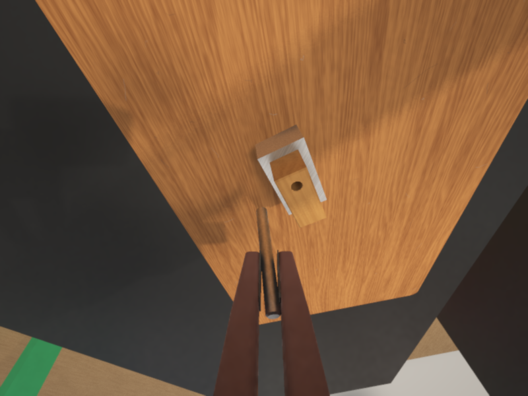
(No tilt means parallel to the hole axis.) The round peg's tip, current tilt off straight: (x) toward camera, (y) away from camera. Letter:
x
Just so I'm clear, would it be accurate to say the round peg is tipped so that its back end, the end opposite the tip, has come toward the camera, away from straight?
No
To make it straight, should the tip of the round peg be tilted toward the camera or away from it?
The tip should be tilted 2.2° away from the camera.
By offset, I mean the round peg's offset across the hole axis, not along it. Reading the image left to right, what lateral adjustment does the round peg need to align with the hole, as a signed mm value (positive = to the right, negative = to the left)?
+21.9 mm
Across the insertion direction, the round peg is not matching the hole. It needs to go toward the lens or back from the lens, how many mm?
Toward the lens, 6.3 mm.
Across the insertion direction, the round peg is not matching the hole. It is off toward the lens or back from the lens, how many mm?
Back from the lens, 6.3 mm.
